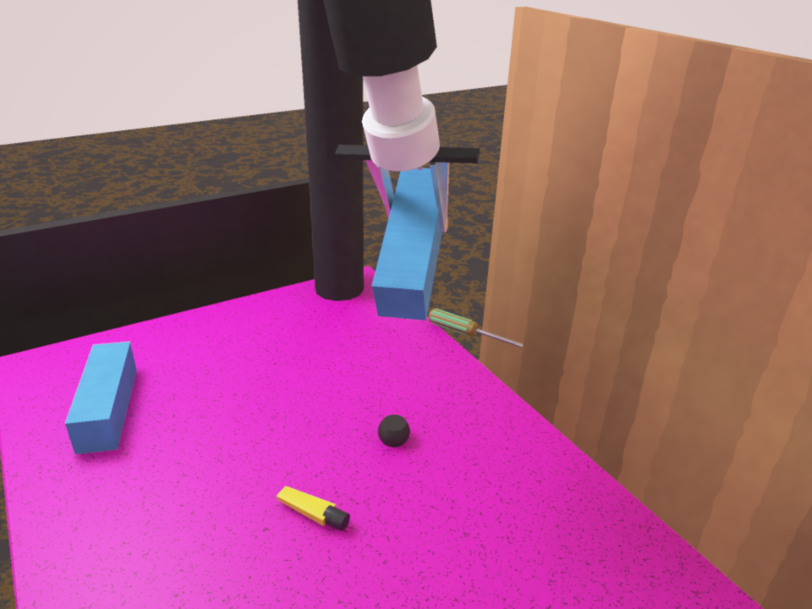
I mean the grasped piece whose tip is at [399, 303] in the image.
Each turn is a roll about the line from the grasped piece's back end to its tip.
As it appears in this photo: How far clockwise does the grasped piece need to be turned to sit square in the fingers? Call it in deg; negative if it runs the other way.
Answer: -5
